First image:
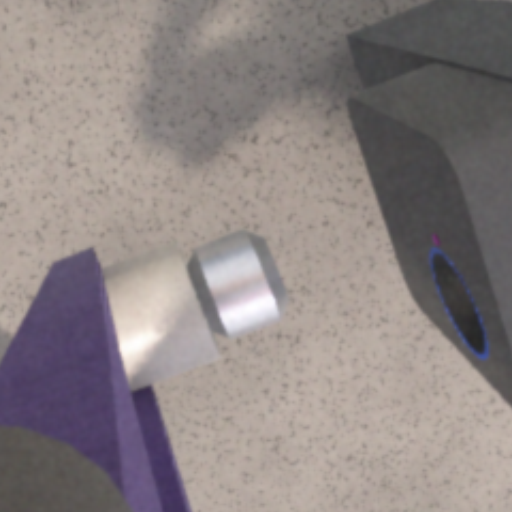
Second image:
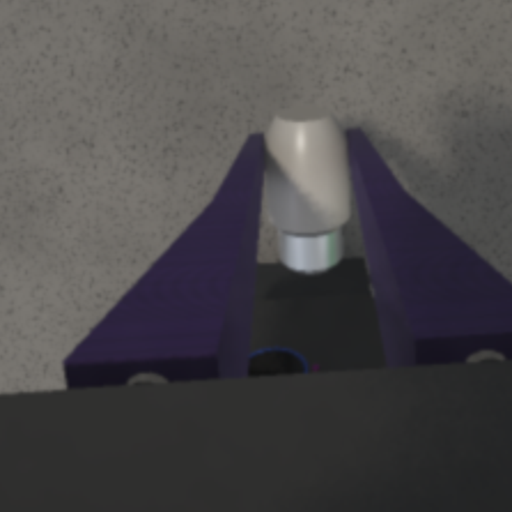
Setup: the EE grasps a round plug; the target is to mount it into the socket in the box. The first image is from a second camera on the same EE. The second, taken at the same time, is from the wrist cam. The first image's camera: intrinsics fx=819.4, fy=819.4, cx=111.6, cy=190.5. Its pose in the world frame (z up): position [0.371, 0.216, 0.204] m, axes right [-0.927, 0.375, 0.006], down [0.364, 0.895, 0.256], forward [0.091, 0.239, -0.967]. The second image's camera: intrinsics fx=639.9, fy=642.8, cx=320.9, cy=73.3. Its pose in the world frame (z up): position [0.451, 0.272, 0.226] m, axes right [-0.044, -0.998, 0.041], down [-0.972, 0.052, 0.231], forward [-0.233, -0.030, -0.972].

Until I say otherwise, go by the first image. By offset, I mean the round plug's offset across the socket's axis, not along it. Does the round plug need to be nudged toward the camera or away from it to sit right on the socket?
Toward it

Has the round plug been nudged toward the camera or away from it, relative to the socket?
Away from it
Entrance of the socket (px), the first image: (457, 302)
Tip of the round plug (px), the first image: (275, 269)
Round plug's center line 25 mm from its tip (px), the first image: (139, 320)
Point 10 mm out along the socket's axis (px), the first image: (397, 324)
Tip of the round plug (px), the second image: (311, 262)
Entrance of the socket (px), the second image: (271, 371)
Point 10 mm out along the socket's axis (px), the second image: (269, 337)
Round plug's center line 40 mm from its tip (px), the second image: (304, 117)
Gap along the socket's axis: 24.3 mm
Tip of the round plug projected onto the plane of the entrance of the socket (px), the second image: (316, 342)
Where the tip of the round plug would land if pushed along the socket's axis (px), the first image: (412, 217)

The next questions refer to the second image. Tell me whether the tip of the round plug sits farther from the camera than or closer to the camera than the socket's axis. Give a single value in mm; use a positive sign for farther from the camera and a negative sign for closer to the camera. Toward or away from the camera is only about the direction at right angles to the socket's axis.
+10.0

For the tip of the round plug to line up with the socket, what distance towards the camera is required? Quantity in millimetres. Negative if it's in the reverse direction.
+10.0
